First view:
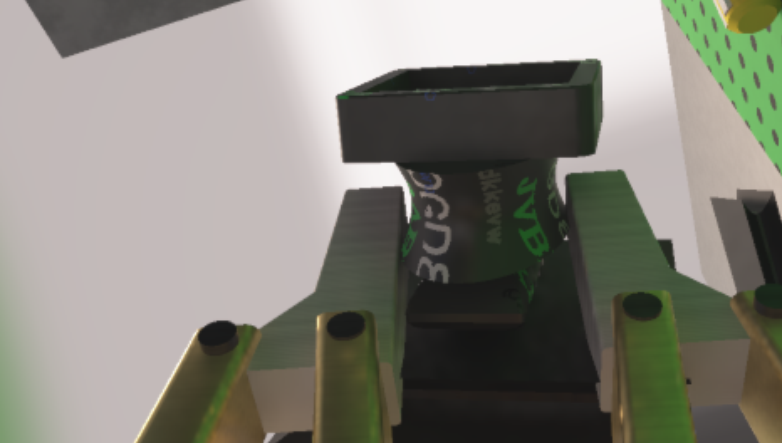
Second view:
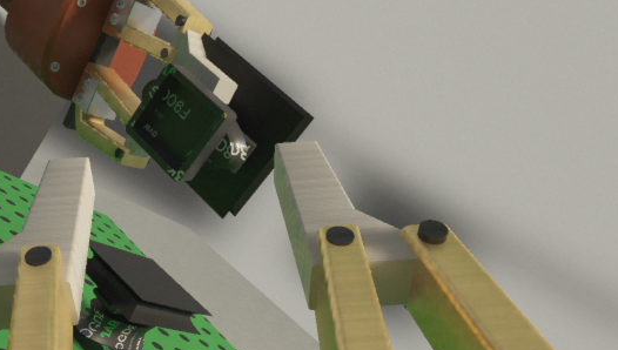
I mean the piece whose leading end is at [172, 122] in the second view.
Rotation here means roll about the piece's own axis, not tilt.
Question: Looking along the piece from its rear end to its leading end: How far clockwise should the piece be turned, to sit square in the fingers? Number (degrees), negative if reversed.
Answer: 10

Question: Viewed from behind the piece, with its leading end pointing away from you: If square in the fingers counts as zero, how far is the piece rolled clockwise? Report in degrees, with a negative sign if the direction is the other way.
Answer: -10

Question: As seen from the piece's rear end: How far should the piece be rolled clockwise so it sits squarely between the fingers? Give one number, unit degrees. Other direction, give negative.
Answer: 10

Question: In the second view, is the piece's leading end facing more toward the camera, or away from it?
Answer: toward
